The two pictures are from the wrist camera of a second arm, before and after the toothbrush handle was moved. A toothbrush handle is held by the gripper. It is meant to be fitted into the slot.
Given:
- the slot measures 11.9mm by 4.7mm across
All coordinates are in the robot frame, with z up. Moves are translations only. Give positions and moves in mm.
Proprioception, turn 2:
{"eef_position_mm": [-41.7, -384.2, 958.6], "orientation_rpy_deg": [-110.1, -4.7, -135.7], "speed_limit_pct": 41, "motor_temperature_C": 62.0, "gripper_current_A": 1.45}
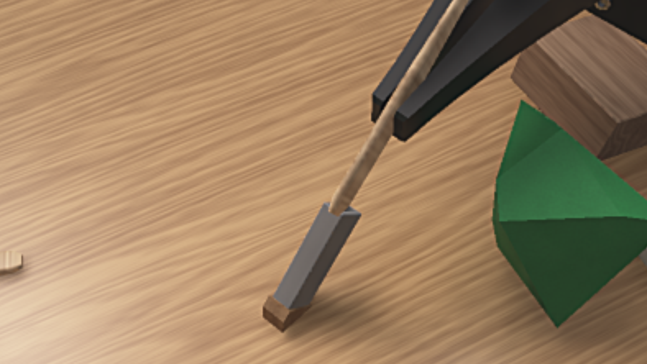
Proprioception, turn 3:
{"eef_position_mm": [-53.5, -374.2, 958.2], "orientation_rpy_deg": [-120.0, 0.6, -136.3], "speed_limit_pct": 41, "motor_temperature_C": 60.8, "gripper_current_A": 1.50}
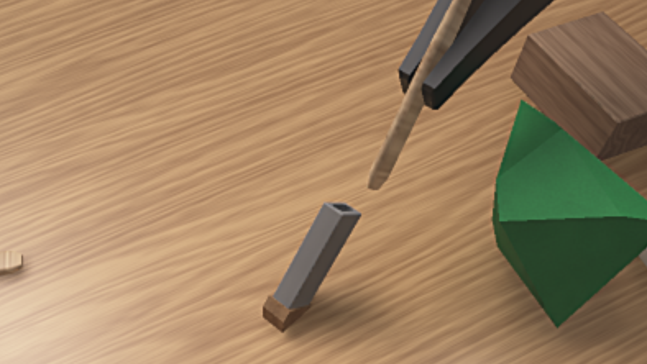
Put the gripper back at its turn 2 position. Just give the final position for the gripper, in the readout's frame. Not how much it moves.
[-41.7, -384.2, 958.6]
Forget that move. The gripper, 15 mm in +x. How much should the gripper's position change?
[15.0, 0.0, 0.0]
